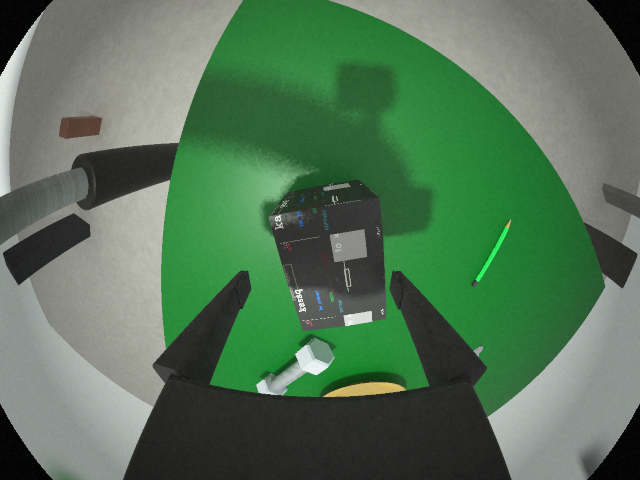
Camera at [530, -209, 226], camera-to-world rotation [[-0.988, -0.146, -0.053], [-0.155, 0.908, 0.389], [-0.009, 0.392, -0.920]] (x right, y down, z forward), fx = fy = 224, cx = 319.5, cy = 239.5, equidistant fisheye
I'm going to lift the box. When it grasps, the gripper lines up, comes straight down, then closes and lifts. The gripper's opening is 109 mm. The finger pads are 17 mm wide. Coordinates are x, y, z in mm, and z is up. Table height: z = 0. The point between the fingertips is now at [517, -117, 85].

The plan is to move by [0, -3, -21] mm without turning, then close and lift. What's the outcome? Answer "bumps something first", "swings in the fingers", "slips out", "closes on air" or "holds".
holds
